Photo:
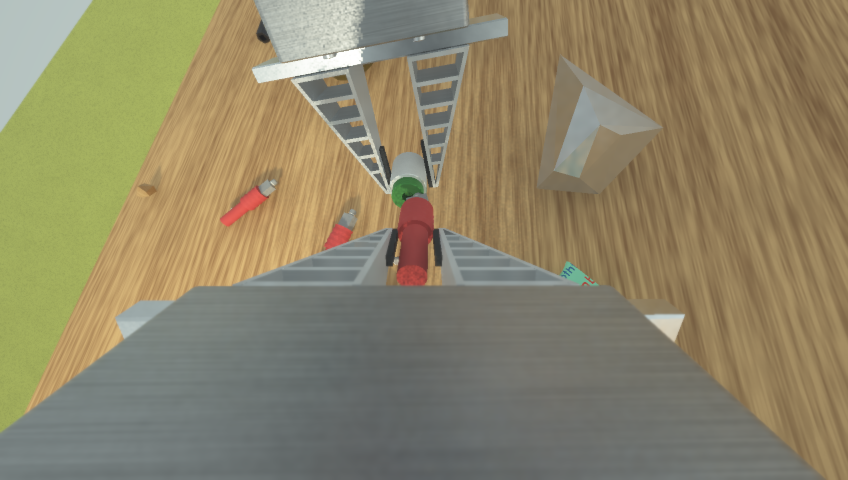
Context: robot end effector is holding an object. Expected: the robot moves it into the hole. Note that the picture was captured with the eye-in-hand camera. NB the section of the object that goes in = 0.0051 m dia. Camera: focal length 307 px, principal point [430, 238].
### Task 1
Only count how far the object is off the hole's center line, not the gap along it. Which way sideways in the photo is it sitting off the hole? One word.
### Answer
right
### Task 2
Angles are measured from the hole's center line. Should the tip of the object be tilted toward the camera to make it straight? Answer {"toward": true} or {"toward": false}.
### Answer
{"toward": true}
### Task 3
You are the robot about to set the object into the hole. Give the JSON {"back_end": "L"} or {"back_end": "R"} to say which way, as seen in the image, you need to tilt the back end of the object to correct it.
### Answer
{"back_end": "R"}
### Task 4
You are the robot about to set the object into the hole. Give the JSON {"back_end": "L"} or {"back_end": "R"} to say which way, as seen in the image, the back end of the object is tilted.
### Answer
{"back_end": "L"}
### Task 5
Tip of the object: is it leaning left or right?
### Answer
Right.
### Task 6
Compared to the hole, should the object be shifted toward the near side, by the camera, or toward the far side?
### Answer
Toward the far side, 1.0 mm.
